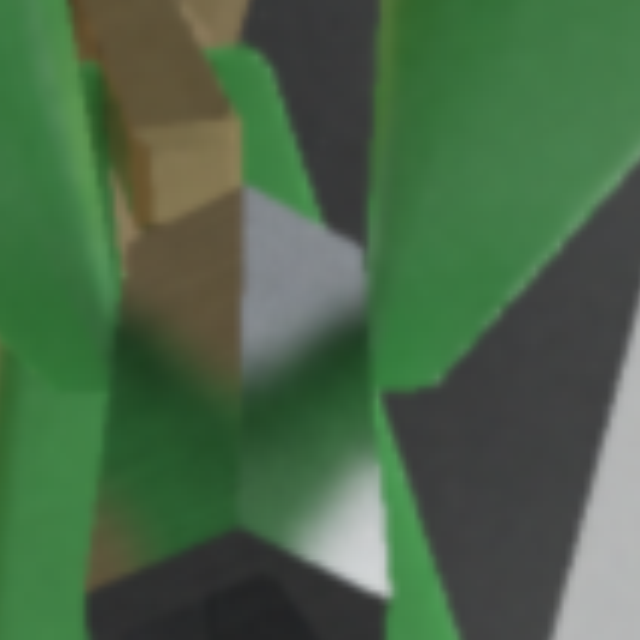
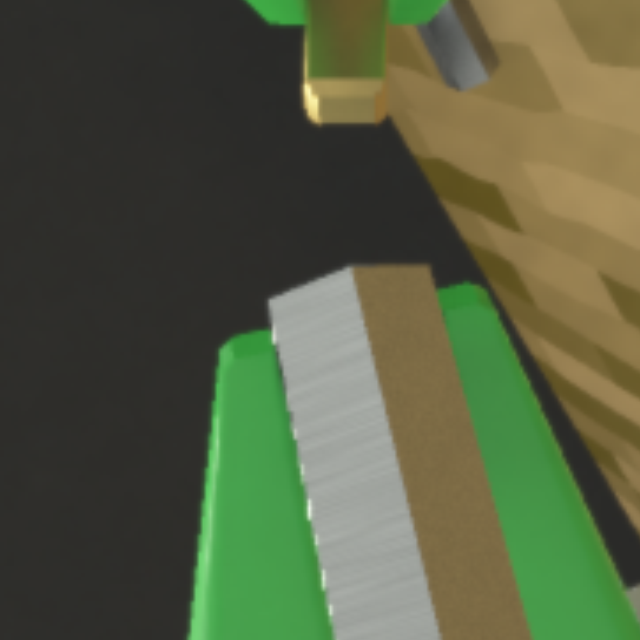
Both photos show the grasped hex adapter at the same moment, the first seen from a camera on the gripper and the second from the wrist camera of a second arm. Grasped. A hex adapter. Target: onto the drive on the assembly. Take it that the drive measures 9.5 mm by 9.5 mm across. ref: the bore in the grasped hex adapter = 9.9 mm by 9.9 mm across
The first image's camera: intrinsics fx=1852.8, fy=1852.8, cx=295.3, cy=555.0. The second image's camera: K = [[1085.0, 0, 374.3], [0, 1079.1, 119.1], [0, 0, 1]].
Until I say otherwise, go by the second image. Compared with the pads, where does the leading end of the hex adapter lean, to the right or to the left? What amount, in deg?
0°

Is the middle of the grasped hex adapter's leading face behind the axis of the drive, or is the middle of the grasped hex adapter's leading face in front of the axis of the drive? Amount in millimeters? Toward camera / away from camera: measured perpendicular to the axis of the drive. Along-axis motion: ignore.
2 mm behind

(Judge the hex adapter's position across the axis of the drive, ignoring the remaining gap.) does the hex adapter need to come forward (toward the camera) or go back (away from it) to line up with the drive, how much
forward, 2 mm

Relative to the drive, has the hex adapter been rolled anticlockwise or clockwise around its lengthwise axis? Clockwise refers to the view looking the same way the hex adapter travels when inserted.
anticlockwise

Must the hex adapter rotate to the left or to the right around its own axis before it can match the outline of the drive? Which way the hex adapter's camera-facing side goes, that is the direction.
right

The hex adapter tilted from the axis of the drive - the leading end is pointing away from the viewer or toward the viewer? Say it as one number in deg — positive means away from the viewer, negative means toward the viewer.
0

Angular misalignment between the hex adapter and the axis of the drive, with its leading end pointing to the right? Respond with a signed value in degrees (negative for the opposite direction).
-13
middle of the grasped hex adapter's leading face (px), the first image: (243, 302)
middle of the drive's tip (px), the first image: (190, 184)
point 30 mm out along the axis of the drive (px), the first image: (274, 378)
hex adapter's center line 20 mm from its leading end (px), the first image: (240, 461)
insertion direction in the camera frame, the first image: [-0.24, -0.61, 0.75]
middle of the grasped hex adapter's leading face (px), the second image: (347, 295)
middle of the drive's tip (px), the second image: (346, 110)
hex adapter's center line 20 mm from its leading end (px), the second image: (392, 484)
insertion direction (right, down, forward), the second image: [0.00, -0.88, 0.47]
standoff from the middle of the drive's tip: 22 mm
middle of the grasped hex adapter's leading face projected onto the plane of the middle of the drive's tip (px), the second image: (350, 117)
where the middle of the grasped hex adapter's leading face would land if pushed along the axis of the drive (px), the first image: (185, 167)
